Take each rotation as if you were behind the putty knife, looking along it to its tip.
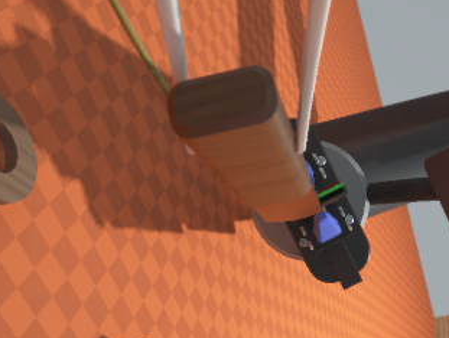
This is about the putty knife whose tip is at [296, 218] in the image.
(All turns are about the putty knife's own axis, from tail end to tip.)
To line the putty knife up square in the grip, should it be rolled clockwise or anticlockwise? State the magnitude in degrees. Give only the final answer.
8.7° clockwise
